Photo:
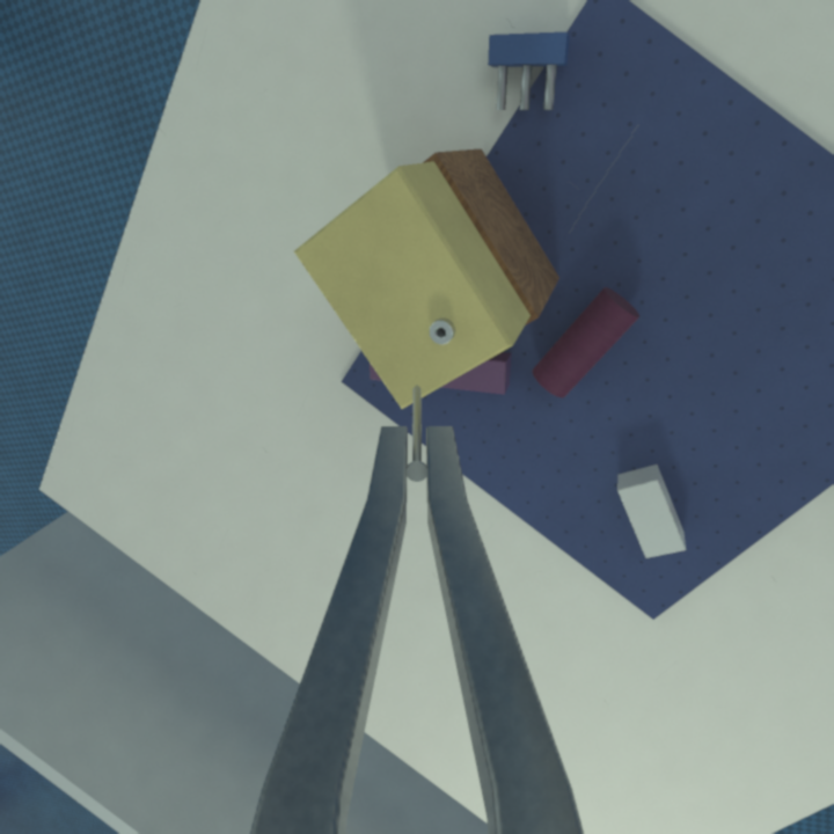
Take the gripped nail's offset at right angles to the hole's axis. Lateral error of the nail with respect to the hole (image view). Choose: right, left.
Right

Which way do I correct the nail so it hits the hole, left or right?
left

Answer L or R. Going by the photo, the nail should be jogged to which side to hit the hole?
L

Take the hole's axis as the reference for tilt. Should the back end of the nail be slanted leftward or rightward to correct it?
It should be slanted leftward.

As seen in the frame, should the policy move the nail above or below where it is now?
Above

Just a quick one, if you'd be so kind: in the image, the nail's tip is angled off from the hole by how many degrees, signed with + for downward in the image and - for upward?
-2°

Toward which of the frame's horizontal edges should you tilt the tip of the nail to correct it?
Toward the bottom edge

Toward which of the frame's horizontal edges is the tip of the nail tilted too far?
Toward the top edge
